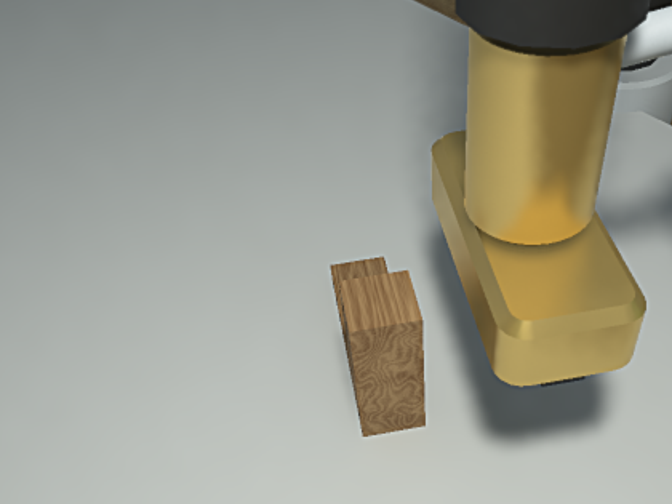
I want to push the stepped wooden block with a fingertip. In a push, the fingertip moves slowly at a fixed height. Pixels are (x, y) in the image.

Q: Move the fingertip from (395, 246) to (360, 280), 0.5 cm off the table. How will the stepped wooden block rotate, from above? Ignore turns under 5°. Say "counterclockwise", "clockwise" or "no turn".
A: counterclockwise
